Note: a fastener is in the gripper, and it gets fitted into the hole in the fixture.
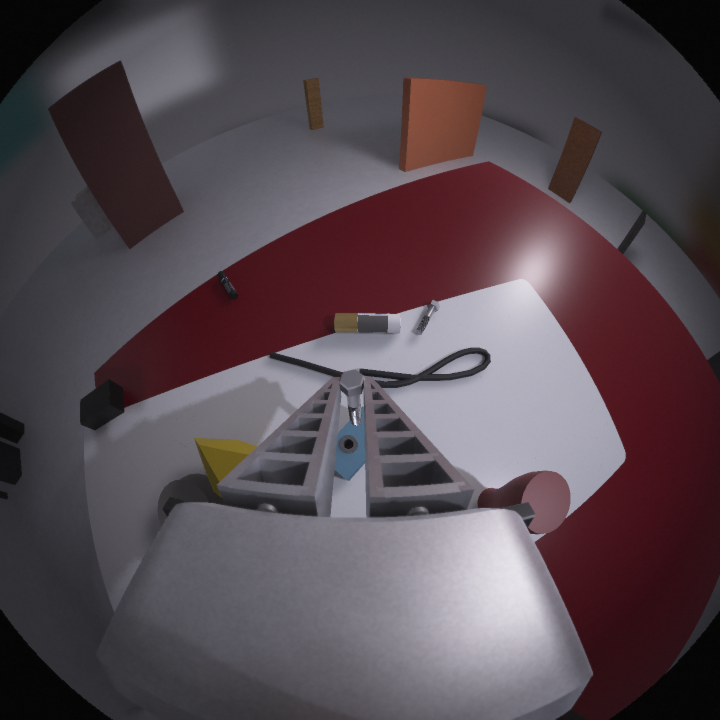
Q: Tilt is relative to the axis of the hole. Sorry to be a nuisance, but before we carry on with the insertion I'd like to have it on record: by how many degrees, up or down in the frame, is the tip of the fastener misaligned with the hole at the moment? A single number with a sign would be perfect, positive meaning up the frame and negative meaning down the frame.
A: -15°

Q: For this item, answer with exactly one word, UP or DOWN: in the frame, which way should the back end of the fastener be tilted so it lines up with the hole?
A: DOWN

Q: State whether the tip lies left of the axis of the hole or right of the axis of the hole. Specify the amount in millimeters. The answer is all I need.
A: Right, 8.0 mm

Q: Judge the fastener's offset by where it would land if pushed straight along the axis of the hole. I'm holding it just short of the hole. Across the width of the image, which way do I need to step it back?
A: To the left.

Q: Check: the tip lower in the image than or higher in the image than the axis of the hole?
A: Higher
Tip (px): (355, 420)
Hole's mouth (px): (348, 444)
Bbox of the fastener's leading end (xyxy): [350, 415, 361, 425]
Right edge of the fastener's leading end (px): (361, 420)
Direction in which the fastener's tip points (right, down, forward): [0.04, 0.67, 0.74]

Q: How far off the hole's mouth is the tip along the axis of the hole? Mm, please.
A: Can't tell exactly from nearly end-on: about 26 to 50 mm. A side view would help.
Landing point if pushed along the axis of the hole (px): (358, 433)
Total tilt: 15 deg
